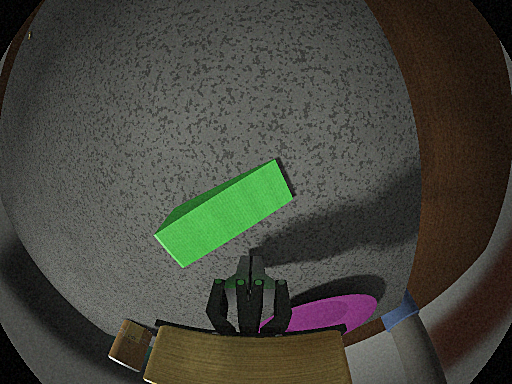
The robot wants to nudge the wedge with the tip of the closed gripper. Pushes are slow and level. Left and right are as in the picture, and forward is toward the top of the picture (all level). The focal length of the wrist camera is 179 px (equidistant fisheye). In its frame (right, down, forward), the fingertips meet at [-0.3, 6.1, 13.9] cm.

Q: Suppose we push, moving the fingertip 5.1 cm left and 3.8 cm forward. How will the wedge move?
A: It slides, and turns clockwise by about 40° (seen from above).

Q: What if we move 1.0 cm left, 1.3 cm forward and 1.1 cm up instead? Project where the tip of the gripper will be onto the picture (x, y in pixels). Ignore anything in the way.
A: [238, 264]
